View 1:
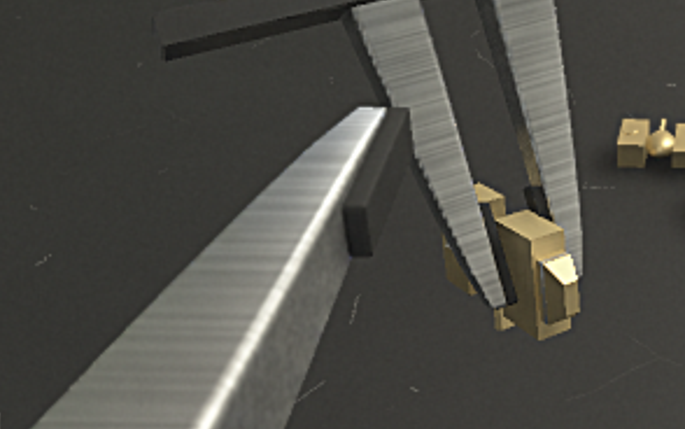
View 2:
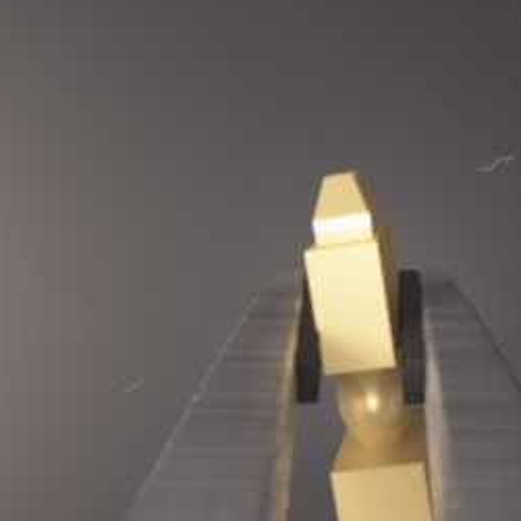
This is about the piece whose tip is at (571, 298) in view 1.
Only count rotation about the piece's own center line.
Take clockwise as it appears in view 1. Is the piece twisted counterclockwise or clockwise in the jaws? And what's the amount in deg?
Clockwise, 6°
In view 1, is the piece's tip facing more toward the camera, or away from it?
Toward
